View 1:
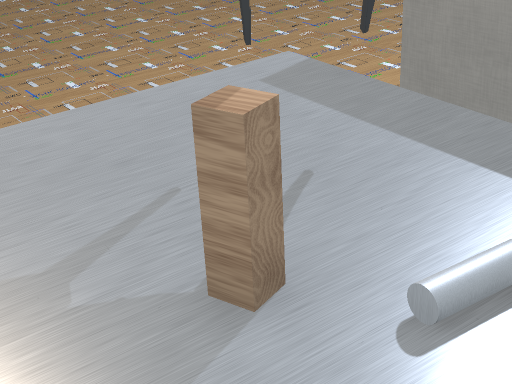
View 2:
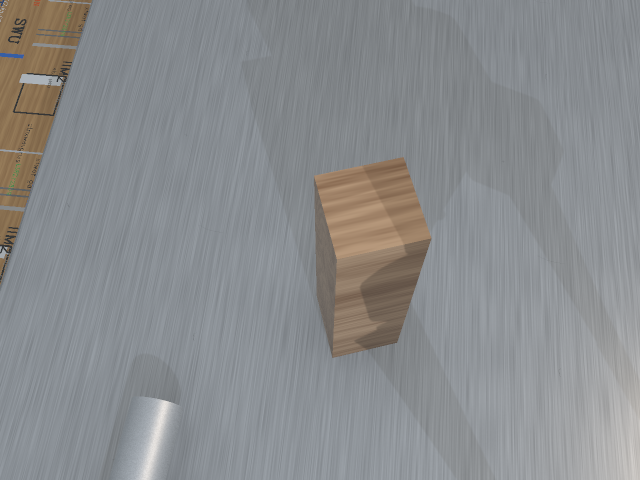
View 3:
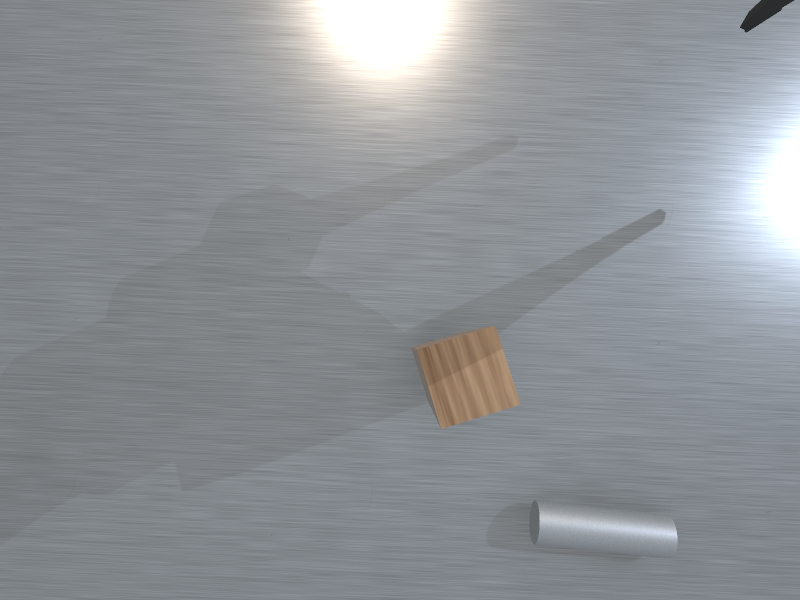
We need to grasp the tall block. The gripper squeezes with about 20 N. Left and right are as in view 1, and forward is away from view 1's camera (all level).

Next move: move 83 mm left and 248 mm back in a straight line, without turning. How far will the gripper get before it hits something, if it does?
About 228 mm
